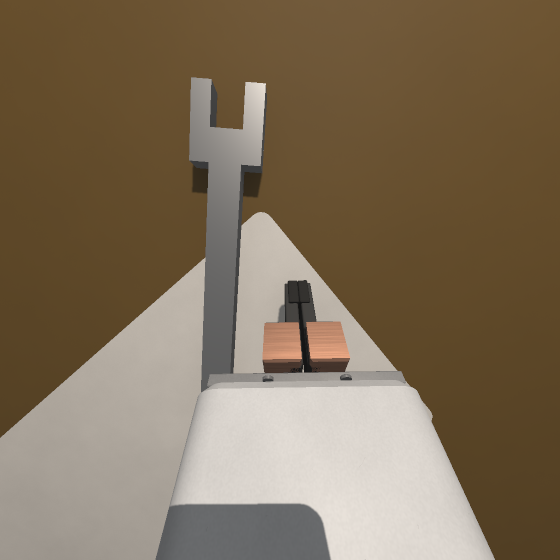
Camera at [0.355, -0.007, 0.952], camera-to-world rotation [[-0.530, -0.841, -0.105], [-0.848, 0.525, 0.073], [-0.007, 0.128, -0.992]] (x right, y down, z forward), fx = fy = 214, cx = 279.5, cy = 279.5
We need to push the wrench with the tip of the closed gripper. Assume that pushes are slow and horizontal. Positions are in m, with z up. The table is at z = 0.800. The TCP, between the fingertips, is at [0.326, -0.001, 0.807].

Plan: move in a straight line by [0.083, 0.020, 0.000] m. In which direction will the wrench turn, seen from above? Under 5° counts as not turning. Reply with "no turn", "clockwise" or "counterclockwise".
counterclockwise
